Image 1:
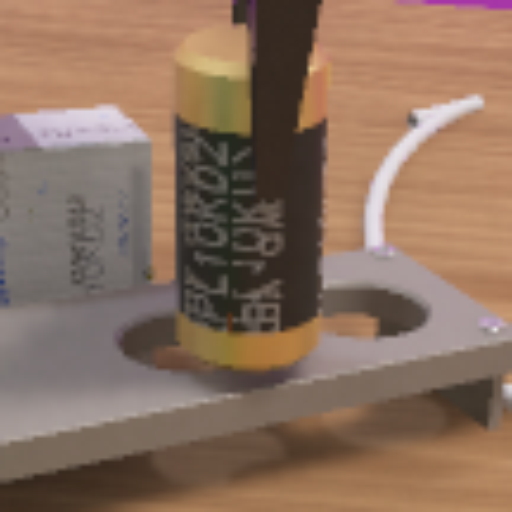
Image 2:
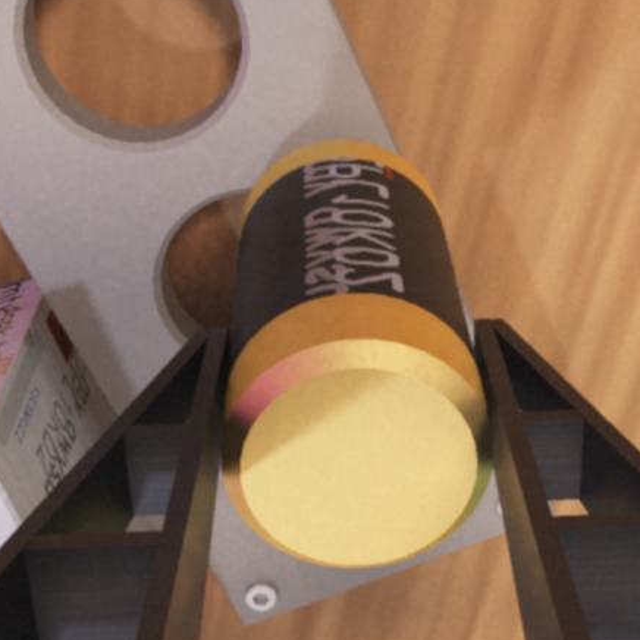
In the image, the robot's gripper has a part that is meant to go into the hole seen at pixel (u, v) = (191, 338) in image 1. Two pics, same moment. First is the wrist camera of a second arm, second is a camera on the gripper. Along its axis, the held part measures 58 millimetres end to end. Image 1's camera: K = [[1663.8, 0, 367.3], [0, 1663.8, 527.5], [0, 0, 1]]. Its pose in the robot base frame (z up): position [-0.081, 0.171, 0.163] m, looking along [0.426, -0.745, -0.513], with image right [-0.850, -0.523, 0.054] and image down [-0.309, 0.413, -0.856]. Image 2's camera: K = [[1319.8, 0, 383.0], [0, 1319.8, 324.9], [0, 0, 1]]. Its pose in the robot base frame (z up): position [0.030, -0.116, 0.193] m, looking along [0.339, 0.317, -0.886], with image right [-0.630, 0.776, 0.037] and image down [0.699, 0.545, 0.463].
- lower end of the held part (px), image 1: (249,344)
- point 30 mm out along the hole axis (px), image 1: (191,194)
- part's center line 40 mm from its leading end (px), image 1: (250,143)
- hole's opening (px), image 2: (260,287)
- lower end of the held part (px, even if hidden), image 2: (341,228)
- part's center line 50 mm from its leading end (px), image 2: (356,426)
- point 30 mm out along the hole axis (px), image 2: (248,393)
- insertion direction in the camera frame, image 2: [-0.04, -0.46, 0.89]
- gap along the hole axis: 4.1 mm
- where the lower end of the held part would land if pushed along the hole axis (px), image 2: (341,217)
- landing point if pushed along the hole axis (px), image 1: (248,364)
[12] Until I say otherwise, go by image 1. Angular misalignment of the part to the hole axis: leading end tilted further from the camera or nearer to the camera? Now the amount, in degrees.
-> further, 1.2 degrees
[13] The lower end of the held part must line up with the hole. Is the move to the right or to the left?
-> left
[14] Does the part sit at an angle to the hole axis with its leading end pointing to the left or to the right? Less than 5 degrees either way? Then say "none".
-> none
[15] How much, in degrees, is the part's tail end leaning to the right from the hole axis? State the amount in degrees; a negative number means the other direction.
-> -0.7
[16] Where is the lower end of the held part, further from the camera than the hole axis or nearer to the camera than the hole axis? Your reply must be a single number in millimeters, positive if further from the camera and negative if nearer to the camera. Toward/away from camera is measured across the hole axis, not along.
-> -11.1
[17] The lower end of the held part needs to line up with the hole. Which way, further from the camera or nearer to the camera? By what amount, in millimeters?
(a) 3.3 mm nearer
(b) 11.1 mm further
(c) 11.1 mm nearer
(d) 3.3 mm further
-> b
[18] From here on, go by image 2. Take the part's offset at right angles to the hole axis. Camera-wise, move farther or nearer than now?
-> Farther
